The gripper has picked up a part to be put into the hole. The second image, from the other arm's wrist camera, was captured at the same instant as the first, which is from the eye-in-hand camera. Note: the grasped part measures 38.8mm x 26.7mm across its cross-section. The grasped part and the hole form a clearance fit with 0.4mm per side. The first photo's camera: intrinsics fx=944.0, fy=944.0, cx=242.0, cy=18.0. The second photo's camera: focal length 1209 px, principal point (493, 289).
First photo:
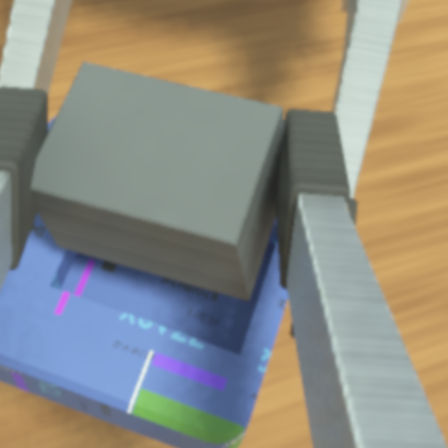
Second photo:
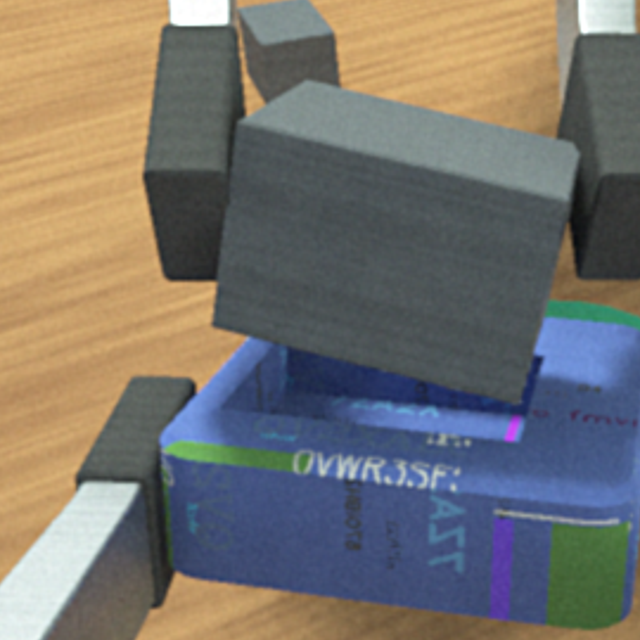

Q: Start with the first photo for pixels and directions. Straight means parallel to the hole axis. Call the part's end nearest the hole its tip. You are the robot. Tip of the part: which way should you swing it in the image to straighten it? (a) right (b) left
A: b
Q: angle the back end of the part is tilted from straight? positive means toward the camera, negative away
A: -2°
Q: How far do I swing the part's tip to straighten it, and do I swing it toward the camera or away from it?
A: 2°, away from the camera
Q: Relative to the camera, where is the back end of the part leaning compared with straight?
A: Away from the camera
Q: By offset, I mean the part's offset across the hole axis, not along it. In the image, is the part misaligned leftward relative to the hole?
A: No
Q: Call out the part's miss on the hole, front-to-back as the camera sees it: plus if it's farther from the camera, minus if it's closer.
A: +5 mm
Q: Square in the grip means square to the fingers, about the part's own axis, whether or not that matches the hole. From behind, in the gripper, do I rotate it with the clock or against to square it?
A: against
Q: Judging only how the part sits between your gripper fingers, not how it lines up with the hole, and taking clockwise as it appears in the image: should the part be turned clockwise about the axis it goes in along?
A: No
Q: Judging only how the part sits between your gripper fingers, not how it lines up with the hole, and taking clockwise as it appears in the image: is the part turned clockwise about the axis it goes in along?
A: Yes
